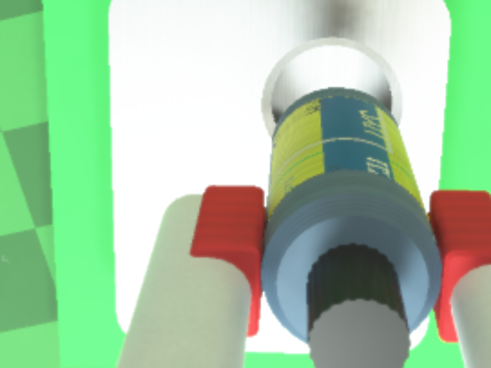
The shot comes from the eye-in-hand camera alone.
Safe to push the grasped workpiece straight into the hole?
Yes. It's lined up and straight, so push it straight in.
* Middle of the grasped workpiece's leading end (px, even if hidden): [336, 145]
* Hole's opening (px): [331, 106]
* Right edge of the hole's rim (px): [393, 101]
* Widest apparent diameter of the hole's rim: 122 px
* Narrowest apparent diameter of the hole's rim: 115 px
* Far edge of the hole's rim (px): [336, 162]
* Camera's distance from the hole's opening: 16.6 cm
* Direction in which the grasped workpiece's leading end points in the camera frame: [0.01, -0.25, 0.97]
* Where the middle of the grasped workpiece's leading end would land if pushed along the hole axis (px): [333, 106]
